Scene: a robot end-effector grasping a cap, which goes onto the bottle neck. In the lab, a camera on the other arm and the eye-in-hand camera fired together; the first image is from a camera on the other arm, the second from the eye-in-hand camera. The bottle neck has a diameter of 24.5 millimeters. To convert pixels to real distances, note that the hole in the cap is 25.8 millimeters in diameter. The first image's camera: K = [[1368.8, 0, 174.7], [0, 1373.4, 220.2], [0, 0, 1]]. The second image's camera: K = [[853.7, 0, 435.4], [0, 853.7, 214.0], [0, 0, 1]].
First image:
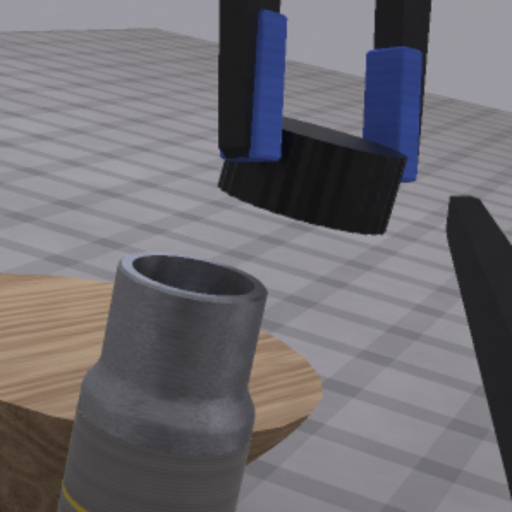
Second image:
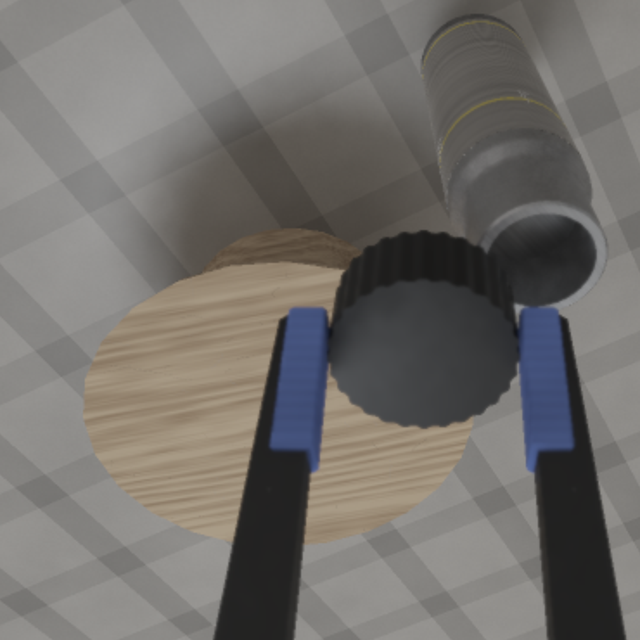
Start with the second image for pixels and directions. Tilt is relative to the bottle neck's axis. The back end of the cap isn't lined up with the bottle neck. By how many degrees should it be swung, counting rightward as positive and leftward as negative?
+4.9°
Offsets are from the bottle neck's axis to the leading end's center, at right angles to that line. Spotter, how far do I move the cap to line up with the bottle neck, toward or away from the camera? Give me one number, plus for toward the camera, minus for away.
-4.8 mm
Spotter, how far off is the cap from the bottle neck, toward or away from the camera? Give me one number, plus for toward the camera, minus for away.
+4.8 mm
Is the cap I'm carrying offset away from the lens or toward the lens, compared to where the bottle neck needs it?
It's offset toward the lens.
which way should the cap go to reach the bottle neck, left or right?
right
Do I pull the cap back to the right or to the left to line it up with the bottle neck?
right
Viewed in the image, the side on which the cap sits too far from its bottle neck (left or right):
Left
